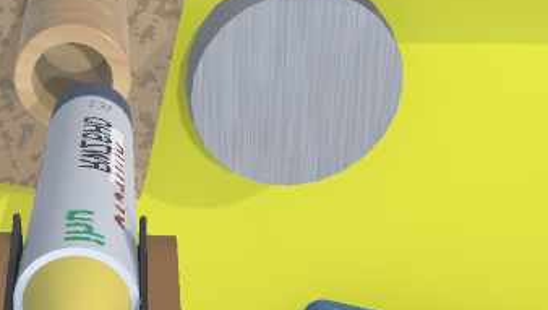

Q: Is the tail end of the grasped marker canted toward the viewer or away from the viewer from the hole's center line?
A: Toward
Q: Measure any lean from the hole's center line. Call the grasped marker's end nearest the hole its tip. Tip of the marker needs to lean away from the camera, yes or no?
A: No
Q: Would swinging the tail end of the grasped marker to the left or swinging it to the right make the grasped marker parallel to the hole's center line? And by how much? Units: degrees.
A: Right, 1°
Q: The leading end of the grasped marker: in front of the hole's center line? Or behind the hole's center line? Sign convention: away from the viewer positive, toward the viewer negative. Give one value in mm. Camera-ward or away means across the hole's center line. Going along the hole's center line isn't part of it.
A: -1.9
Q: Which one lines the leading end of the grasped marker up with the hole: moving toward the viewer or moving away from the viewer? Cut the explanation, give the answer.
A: Away
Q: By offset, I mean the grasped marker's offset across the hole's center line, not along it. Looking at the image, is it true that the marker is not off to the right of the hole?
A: No
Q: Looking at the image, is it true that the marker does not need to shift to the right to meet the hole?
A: Yes
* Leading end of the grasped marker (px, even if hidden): [91, 120]
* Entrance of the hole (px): [72, 81]
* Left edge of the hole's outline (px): [31, 78]
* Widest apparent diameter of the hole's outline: 81 px
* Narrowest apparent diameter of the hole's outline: 75 px
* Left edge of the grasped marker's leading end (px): [56, 118]
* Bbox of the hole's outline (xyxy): [31, 42, 113, 117]
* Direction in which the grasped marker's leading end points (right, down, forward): [0.00, -0.43, 0.90]
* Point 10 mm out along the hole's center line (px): [71, 98]
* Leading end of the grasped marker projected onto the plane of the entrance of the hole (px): [92, 74]
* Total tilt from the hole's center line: 9°
